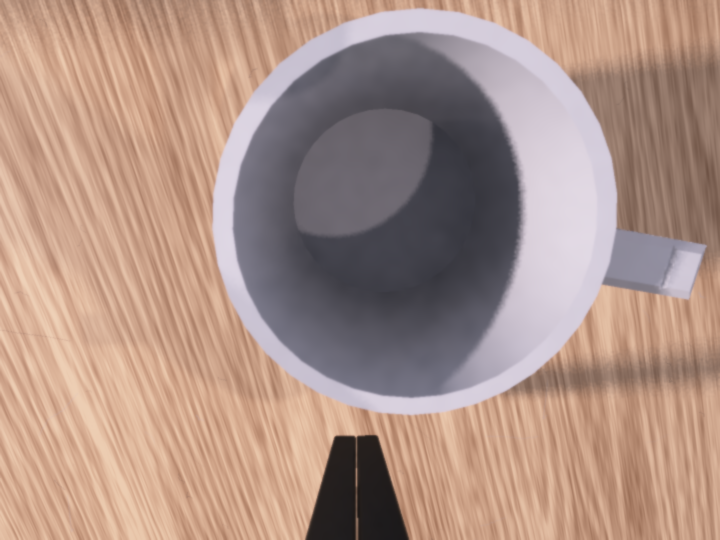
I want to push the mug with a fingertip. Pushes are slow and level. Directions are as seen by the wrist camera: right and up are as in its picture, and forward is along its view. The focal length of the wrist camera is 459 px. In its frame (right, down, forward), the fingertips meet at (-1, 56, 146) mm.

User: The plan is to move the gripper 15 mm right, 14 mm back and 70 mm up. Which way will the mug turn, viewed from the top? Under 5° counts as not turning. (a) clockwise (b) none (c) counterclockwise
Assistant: b
